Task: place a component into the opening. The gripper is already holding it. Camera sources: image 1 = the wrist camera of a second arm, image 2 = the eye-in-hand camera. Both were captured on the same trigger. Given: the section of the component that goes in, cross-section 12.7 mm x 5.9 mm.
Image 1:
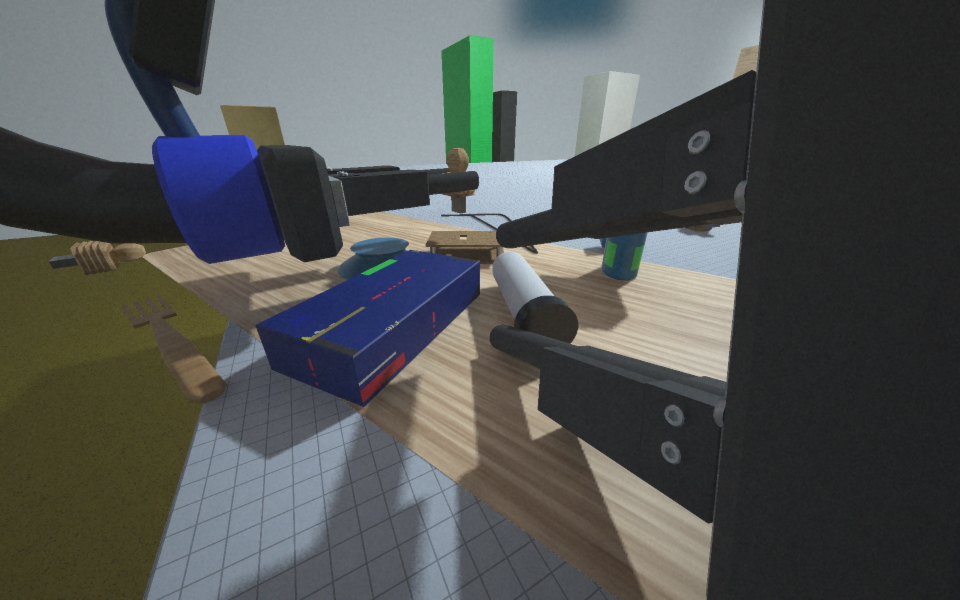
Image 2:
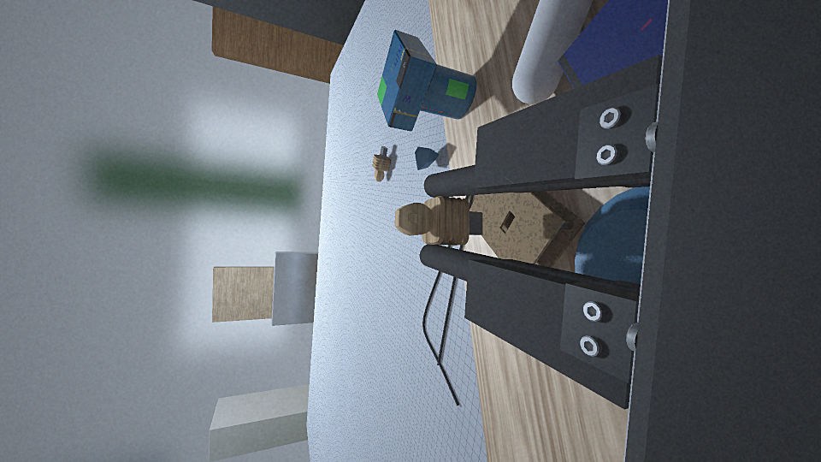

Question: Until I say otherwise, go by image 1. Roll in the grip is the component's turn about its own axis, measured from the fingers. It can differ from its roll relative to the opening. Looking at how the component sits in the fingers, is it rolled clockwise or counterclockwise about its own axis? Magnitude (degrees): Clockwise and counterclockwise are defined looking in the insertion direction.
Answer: 7 degrees counterclockwise

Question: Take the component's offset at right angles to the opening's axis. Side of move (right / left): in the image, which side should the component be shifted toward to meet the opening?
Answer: Right

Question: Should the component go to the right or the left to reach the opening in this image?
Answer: The right

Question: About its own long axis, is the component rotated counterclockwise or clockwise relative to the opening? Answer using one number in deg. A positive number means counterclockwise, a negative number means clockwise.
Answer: 41

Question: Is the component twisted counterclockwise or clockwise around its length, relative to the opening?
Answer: counterclockwise
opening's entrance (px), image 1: (463, 237)
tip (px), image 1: (458, 212)
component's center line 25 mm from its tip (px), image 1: (458, 181)
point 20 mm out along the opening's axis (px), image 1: (462, 214)
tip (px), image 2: (479, 224)
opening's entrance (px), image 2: (507, 222)
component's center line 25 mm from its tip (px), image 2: (440, 221)
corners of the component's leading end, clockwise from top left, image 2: (476, 214), (482, 213), (482, 234), (476, 234)
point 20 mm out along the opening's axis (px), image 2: (480, 220)
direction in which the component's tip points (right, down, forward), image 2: [0.92, 0.05, 0.40]
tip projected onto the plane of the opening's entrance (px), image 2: (510, 226)
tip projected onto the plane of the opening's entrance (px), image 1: (459, 237)

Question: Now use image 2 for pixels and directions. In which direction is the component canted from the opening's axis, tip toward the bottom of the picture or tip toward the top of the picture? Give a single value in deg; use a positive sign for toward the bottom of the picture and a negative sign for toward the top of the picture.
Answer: 0
